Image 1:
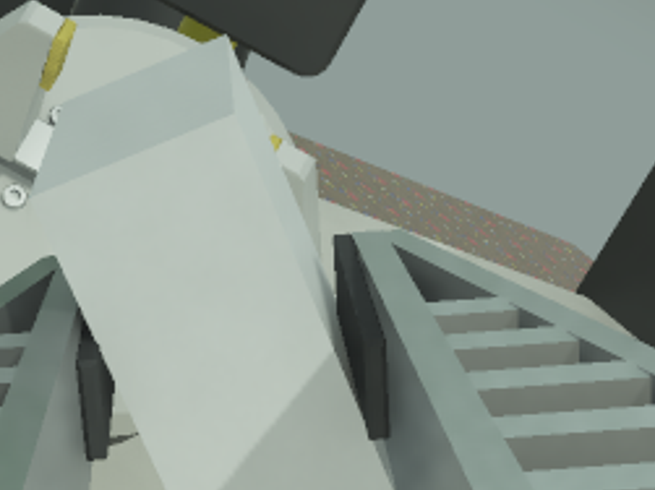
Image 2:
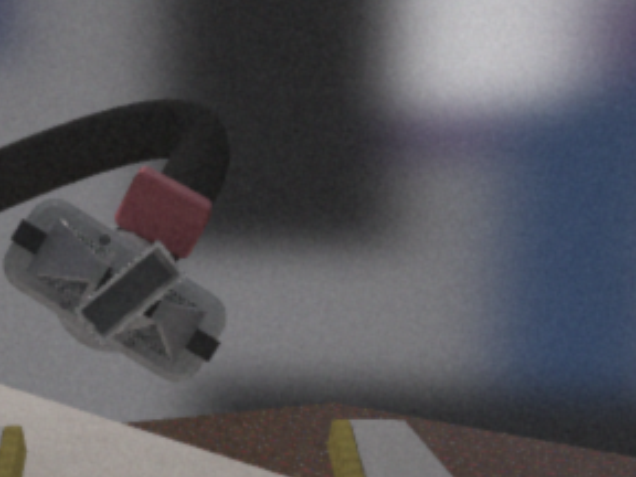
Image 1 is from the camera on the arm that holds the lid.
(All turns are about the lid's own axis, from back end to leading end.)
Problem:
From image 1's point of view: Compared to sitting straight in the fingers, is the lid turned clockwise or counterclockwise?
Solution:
Counterclockwise
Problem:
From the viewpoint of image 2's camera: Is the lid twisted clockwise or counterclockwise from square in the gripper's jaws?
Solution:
Clockwise
